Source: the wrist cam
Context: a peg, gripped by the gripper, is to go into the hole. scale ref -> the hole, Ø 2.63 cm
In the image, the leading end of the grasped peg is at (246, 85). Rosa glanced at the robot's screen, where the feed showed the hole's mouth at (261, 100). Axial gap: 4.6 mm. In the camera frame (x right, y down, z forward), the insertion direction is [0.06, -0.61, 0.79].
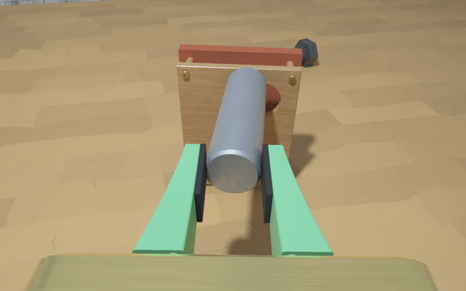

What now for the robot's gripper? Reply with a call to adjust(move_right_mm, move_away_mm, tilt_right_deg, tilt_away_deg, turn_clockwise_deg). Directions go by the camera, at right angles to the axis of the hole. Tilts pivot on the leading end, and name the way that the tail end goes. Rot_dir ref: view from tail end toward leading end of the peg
adjust(9.4, 14.1, 3, 2, 0)
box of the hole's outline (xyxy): [241, 83, 281, 117]
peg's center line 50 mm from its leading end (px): (239, 128)
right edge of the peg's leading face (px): (264, 85)
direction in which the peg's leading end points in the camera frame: [0.10, -0.59, 0.80]
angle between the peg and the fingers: 6°
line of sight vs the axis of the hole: 31°
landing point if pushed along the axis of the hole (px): (247, 81)
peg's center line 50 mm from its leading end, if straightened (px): (244, 131)
